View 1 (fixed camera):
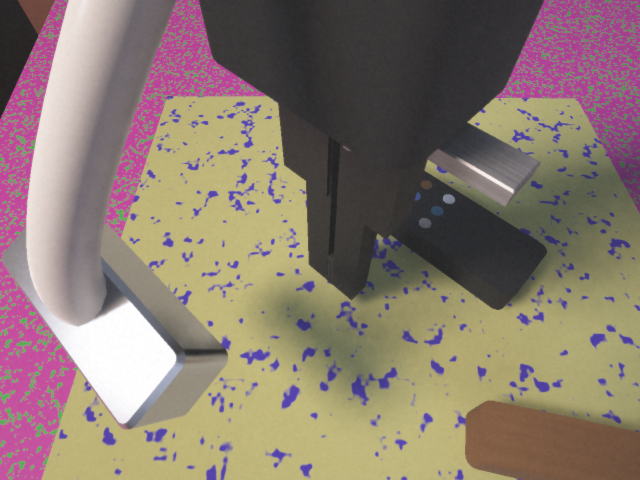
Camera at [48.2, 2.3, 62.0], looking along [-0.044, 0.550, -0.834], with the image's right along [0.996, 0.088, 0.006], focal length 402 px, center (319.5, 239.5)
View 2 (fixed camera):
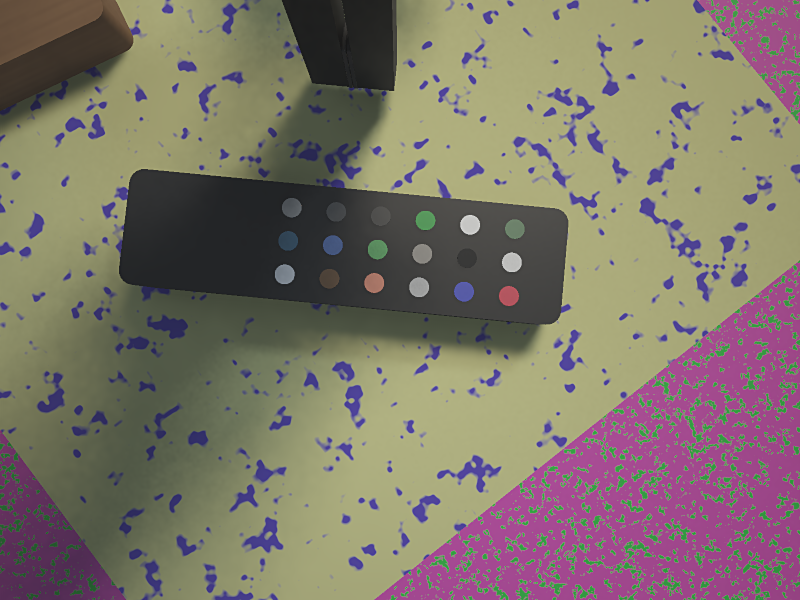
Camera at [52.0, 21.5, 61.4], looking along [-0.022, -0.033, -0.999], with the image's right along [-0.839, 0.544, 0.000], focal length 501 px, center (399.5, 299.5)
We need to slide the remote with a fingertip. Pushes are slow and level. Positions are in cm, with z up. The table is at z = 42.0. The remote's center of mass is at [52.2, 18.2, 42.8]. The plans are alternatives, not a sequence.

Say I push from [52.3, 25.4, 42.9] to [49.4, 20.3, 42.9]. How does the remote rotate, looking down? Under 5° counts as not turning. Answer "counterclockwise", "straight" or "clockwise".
counterclockwise

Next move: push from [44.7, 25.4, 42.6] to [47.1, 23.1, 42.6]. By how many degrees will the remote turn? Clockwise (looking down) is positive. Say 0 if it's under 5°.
0

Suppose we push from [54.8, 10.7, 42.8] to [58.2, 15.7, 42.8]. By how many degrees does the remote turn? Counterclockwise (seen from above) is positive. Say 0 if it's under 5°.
26

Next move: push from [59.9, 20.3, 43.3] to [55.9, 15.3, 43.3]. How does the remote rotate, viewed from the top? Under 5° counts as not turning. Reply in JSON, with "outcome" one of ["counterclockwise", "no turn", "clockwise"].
{"outcome": "clockwise"}

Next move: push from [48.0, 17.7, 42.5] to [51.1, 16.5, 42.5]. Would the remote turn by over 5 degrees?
No

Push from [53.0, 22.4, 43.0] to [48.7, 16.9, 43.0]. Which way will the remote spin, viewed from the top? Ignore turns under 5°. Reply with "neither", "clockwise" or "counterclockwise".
counterclockwise

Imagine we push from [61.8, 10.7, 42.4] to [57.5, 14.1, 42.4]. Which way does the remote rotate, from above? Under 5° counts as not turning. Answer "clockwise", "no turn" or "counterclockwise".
no turn
